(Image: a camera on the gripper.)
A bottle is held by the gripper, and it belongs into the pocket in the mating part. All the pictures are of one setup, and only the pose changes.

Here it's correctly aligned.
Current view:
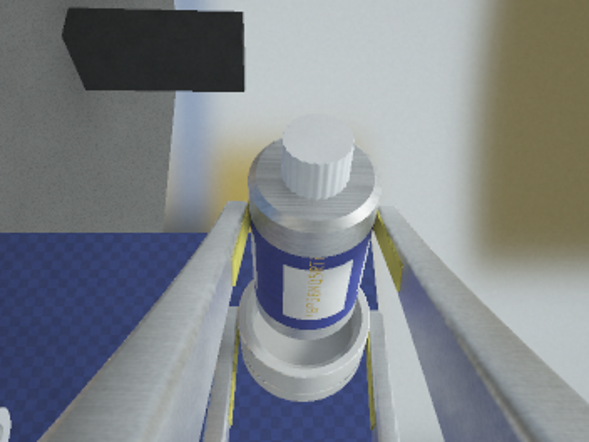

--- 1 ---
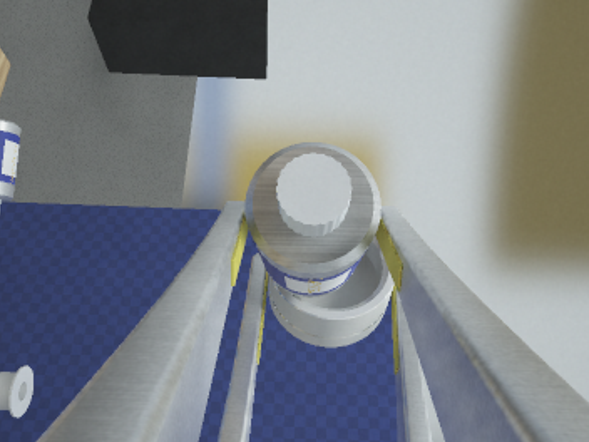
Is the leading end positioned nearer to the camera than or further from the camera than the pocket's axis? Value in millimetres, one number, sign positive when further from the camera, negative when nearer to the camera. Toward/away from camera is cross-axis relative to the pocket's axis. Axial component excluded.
-1.1
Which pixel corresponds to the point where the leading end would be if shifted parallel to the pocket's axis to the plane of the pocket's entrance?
(309, 259)

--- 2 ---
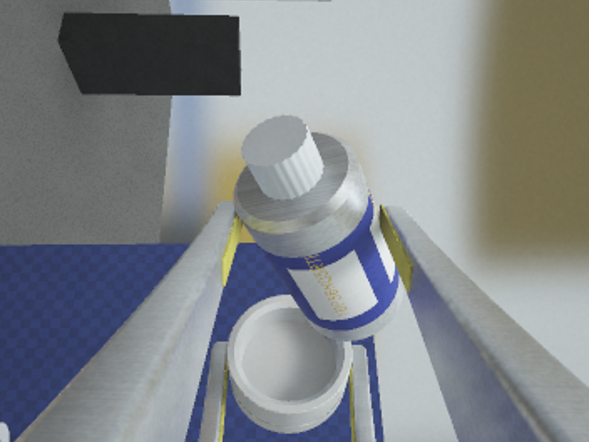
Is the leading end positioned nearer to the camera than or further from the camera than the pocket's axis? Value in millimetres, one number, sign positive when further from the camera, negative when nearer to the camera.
+7.3
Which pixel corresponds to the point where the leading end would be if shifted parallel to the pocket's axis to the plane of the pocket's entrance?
(344, 339)

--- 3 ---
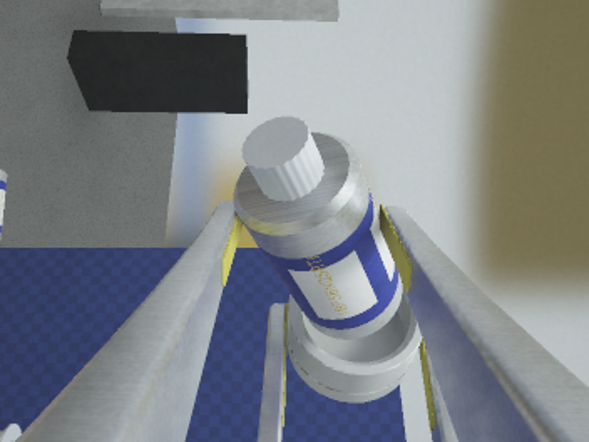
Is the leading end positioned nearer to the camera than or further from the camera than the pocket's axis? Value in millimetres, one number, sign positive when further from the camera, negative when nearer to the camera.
+0.5
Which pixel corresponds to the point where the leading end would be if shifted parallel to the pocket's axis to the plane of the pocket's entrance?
(350, 306)
